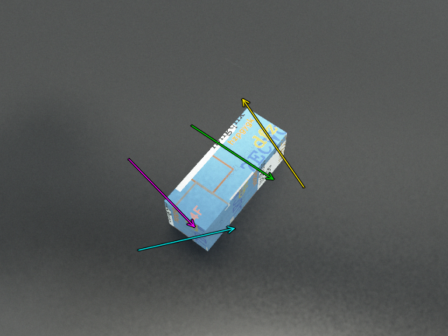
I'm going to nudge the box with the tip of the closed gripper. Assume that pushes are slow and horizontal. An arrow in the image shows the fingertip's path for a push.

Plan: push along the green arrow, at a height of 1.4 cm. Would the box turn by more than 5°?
Yes.
